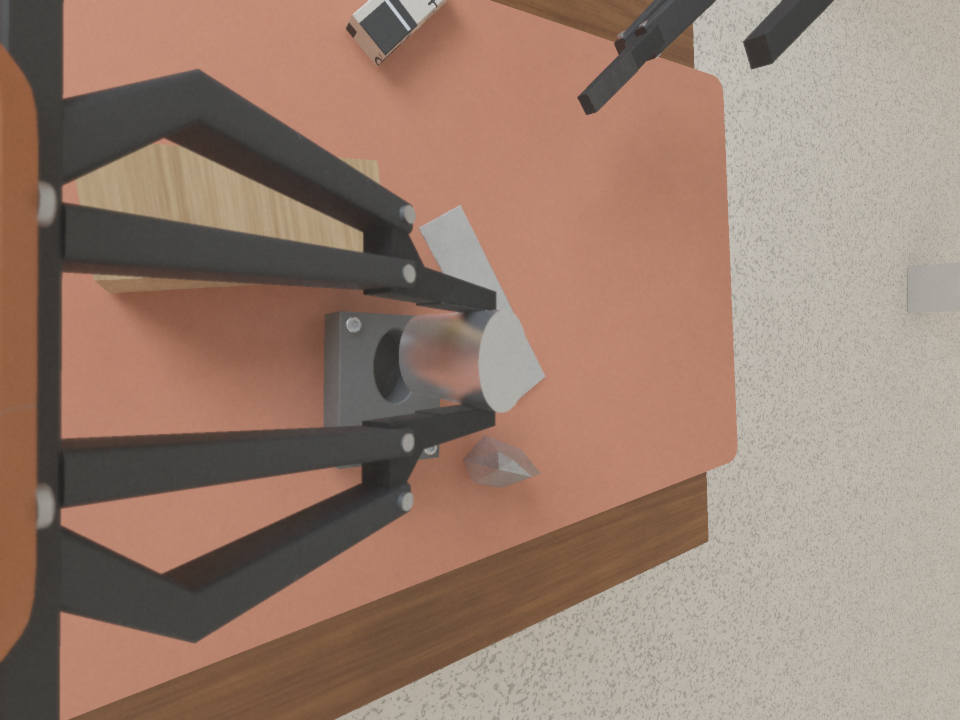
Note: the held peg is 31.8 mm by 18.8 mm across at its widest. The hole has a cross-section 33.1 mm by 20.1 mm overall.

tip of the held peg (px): x=420, y=354
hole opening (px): x=396, y=366
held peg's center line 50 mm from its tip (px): x=492, y=360
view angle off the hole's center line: 23°
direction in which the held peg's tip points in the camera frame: [-0.56, -0.05, 0.83]
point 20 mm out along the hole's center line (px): x=415, y=368
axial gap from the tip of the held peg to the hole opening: 24.6 mm
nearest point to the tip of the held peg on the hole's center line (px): x=419, y=368
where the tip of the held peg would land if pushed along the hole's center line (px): x=396, y=353
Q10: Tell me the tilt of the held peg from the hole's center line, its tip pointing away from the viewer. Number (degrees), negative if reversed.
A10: -2
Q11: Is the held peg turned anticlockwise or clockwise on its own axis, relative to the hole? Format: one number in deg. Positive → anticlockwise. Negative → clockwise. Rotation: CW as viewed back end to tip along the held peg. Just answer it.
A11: 0
